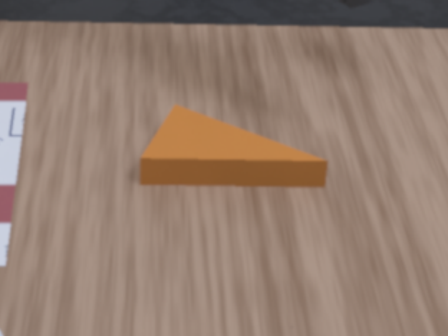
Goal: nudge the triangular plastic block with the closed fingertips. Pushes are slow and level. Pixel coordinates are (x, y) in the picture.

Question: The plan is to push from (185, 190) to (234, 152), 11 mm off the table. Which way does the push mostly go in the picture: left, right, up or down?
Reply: right

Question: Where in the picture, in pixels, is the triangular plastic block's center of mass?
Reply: (212, 153)

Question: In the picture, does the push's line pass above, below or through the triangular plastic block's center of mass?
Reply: Below it

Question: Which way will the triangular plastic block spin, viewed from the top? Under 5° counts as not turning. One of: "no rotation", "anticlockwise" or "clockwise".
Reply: anticlockwise
